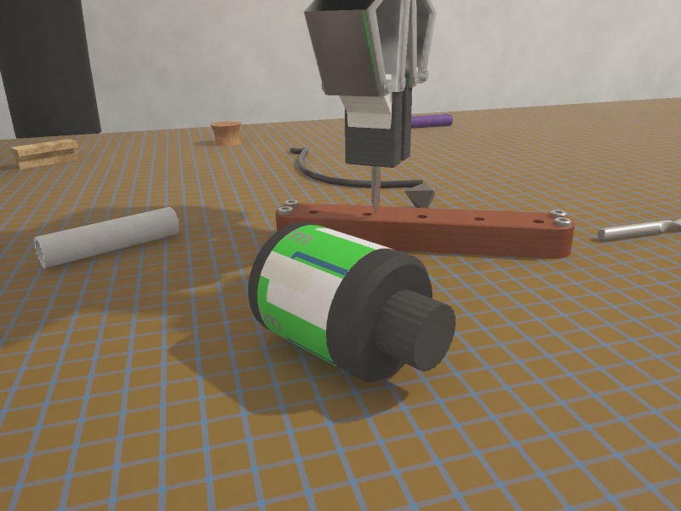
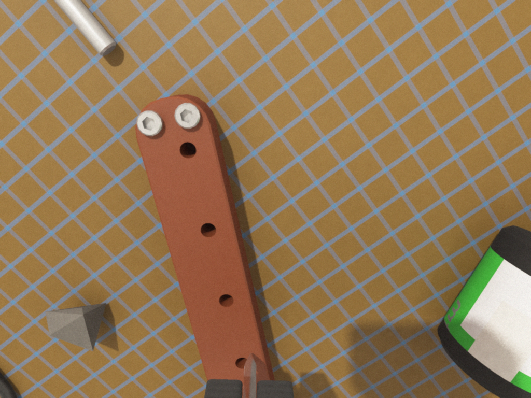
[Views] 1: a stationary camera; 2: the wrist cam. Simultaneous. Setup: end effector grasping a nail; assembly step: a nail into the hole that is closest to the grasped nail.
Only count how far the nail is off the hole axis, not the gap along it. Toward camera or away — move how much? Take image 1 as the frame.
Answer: 4 mm away from the camera.
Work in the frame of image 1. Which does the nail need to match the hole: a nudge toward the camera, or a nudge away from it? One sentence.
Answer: It needs a nudge away from the camera.
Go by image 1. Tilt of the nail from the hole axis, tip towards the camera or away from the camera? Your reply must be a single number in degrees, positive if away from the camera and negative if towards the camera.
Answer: 0
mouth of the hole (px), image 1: (367, 214)
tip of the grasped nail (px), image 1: (375, 214)
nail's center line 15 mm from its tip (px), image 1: (375, 179)
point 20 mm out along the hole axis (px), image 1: (367, 168)
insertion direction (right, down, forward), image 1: [0.02, 0.92, 0.38]
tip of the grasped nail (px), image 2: (250, 353)
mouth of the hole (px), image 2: (242, 363)
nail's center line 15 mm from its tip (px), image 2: (249, 390)
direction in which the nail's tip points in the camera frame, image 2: [-0.01, -0.30, 0.95]
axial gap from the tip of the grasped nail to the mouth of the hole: 0.1 cm
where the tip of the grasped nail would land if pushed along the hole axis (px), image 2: (250, 350)
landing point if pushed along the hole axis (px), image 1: (375, 217)
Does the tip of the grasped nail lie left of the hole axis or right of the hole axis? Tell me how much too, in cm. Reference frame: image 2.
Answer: right, 0.3 cm
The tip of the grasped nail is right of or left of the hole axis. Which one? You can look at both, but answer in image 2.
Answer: right
